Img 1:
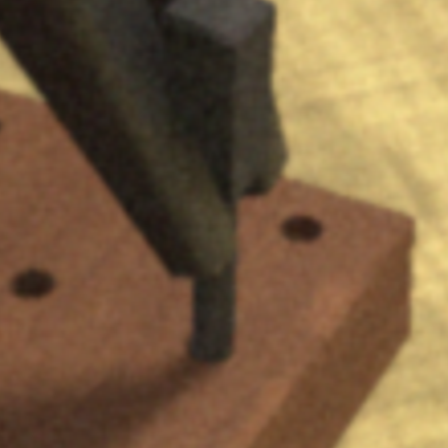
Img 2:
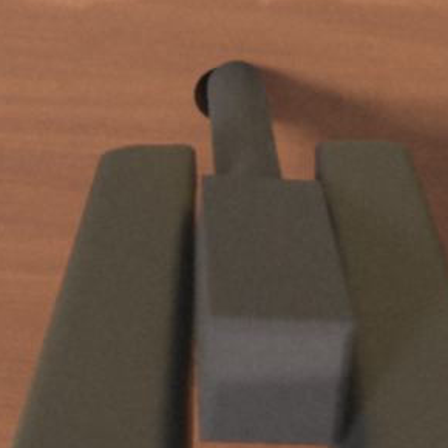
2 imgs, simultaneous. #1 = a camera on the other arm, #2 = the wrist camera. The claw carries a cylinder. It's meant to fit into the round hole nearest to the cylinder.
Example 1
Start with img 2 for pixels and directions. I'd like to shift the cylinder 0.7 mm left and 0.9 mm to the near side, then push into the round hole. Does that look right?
No. That move goes the wrong way. Swing the cylinder's tail end 2.9° left and 6.4° to the far side, pivoting on its tip. Move the cylinder 0.7 mm left and 0.9 mm to the far side. Then guide it straight in.
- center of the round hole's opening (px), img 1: (208, 344)
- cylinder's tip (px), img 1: (213, 348)
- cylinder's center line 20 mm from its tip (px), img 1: (215, 189)
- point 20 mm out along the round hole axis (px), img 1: (191, 172)
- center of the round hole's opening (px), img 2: (226, 95)
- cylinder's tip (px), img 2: (236, 87)
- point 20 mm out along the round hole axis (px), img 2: (223, 253)
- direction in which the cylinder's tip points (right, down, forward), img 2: [-0.08, -0.33, 0.94]
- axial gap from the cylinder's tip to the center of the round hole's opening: 0.4 mm
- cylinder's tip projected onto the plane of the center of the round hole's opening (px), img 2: (236, 84)
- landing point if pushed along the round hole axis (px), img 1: (213, 351)
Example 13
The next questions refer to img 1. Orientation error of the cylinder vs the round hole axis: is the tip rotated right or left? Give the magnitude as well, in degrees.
4.2° left
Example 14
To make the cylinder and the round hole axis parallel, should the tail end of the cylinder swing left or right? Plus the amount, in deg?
4.2° left
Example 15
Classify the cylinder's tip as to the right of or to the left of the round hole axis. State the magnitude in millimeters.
0.4 mm right
